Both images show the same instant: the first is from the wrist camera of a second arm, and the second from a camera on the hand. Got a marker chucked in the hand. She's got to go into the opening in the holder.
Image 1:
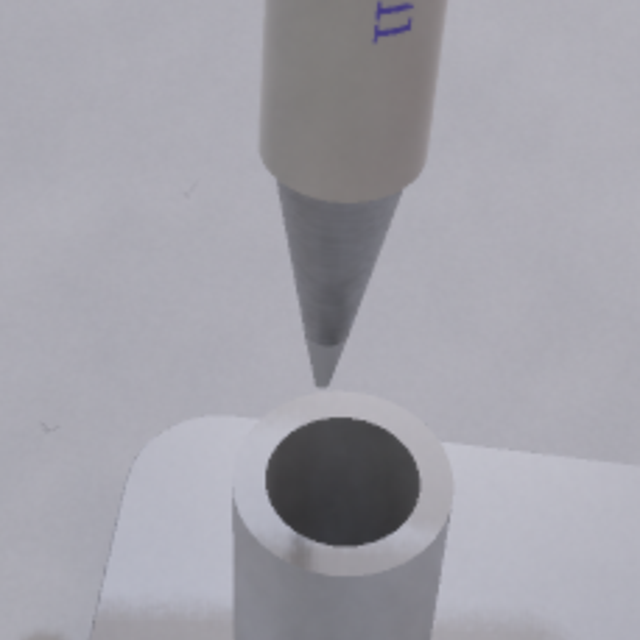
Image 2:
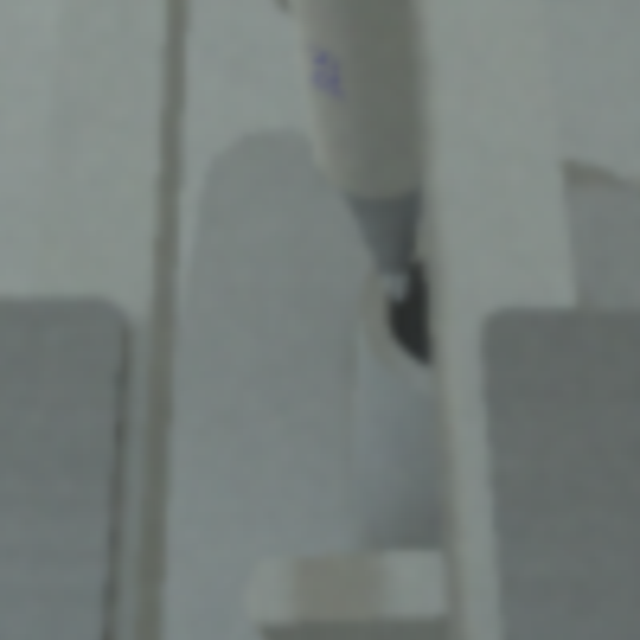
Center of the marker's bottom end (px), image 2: (398, 296)
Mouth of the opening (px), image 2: (448, 312)
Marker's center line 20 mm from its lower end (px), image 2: (383, 175)
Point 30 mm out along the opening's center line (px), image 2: (461, 138)
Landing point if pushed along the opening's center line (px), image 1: (319, 426)
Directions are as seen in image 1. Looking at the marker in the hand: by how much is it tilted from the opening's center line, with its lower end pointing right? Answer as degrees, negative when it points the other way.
-1
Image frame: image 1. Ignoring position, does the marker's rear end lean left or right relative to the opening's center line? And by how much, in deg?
1° right
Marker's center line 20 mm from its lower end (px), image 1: (337, 201)
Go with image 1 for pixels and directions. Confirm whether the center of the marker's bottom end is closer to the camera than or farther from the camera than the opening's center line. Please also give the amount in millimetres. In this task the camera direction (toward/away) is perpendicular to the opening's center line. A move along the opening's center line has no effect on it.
5 mm farther
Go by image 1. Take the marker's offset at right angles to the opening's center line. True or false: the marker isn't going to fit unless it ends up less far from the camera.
True
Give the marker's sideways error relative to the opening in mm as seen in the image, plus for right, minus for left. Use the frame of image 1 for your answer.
-2 mm
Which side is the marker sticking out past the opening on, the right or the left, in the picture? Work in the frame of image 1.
left
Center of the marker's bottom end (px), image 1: (322, 383)
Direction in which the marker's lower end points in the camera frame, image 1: [-0.01, 0.71, 0.70]
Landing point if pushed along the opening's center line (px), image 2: (396, 328)
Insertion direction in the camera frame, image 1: [0.02, 0.65, 0.76]
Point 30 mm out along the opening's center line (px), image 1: (359, 238)
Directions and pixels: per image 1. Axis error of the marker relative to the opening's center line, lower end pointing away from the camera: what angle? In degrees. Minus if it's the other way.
-5
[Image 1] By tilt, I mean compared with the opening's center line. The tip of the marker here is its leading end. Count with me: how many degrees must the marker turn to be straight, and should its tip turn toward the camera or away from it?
5 degrees, away from the camera.
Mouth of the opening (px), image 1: (342, 480)
